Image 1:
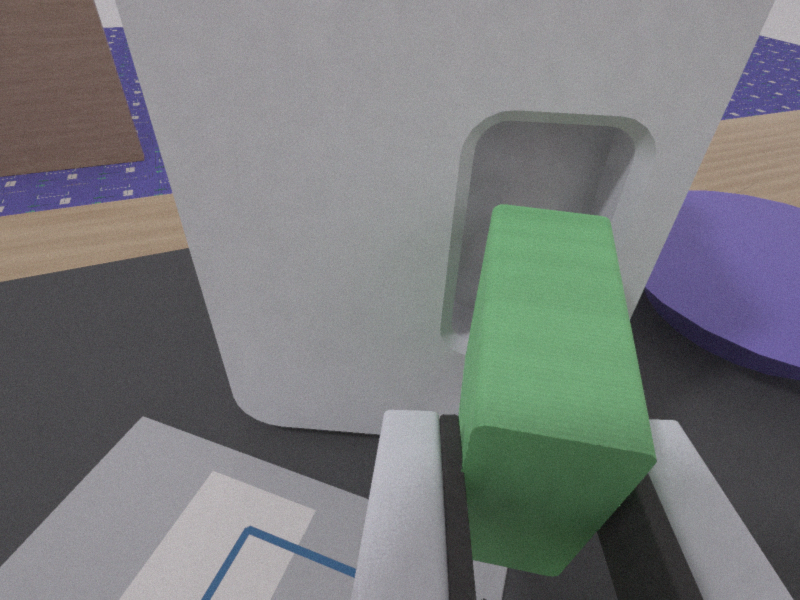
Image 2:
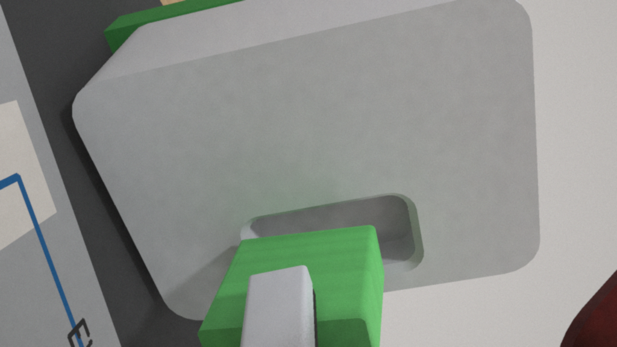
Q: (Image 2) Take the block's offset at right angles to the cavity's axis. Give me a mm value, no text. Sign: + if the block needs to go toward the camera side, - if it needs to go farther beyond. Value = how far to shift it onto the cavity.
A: 1.0

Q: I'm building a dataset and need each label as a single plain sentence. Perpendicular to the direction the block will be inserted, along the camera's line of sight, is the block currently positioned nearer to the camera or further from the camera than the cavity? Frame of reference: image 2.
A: It is positioned further from the camera.

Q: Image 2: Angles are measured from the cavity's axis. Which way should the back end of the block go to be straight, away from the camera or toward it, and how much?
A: Away from the camera, 5 degrees.

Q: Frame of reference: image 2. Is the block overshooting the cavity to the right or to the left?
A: left

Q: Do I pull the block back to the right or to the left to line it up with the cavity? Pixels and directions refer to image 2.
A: right

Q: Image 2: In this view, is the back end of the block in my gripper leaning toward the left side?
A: Yes

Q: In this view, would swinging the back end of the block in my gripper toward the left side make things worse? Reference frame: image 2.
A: Yes

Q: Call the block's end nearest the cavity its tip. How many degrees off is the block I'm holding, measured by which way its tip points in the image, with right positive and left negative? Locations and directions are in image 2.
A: 7°
